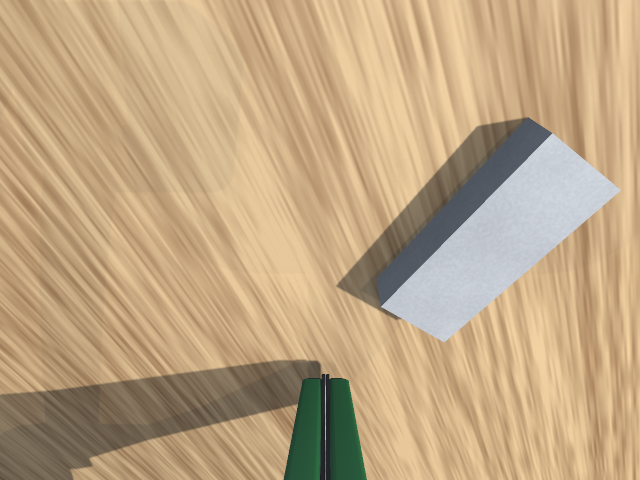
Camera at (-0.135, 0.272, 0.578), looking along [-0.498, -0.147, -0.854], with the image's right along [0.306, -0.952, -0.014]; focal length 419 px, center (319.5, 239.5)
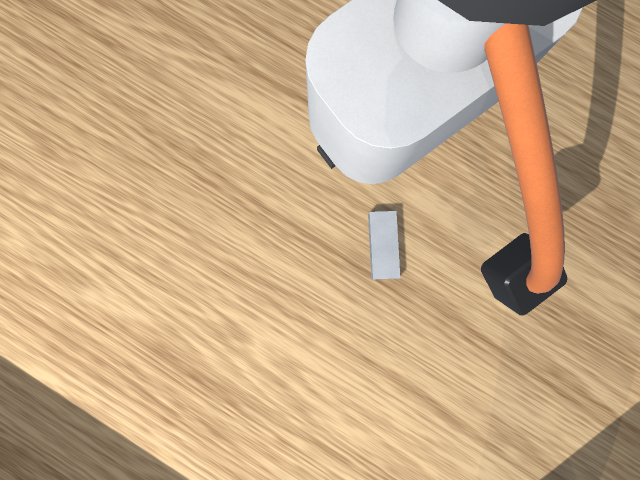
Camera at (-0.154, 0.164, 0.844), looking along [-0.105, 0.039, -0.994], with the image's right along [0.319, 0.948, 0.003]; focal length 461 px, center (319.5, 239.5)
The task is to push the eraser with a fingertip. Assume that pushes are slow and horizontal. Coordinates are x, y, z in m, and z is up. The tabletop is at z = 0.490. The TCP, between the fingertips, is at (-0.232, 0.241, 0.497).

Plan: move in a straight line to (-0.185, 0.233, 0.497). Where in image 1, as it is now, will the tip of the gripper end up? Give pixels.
(416, 279)

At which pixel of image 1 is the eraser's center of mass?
(482, 240)

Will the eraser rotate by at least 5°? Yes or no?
Yes

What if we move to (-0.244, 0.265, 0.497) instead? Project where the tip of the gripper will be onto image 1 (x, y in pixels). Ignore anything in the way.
(233, 402)

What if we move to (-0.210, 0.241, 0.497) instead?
(351, 343)
